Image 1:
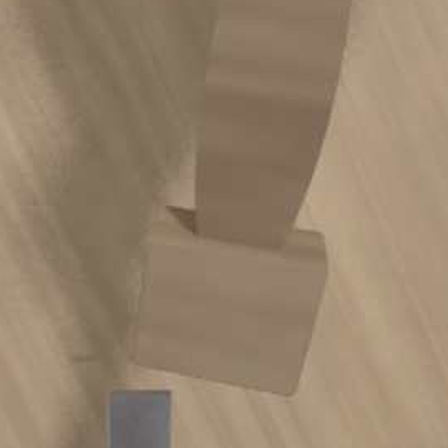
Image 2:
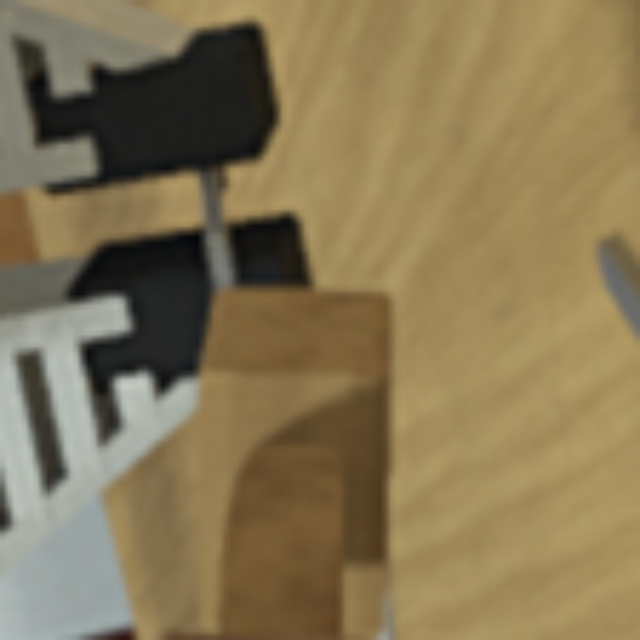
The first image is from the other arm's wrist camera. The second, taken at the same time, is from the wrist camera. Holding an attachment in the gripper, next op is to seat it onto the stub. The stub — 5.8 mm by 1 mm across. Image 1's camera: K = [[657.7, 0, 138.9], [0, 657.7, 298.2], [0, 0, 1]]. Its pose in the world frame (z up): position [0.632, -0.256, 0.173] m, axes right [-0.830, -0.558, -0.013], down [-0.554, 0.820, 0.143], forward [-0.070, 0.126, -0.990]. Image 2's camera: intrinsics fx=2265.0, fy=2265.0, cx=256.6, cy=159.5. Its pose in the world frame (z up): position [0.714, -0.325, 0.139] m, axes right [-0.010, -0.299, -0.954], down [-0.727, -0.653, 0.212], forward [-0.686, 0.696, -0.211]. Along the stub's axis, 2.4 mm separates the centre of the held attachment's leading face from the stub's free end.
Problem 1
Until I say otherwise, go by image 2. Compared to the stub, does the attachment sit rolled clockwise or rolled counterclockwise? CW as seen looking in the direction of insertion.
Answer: Clockwise
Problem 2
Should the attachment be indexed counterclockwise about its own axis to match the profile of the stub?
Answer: Yes
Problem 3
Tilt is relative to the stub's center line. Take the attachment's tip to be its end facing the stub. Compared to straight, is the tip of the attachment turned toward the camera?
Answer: Yes
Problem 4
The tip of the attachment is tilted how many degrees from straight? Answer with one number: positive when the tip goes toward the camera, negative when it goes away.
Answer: +6.7°
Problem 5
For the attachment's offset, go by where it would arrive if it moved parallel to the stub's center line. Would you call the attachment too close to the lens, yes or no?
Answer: No
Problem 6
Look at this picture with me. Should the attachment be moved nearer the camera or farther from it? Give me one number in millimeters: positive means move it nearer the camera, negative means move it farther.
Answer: +7.1 mm
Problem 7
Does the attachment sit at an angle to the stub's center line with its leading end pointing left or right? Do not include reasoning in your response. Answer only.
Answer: Right
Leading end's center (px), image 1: [216, 354]
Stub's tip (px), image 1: [139, 392]
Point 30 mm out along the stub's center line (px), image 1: [139, 29]
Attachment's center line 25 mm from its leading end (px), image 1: [272, 72]
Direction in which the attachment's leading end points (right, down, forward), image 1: [-0.11, 0.89, 0.45]
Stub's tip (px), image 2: [224, 286]
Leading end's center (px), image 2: [301, 409]
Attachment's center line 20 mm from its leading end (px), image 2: [286, 587]
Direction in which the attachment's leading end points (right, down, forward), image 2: [0.05, -0.31, 0.95]
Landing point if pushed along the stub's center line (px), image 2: [299, 397]
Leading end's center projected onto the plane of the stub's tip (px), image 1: [215, 377]
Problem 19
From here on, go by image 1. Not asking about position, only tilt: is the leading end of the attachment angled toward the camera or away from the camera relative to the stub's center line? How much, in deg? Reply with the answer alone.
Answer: Away, 6.6°
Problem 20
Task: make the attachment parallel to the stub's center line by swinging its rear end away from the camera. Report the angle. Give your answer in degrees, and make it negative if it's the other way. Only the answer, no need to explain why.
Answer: 6.6
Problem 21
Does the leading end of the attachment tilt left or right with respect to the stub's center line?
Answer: Left
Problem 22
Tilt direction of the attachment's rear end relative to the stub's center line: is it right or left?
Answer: Right
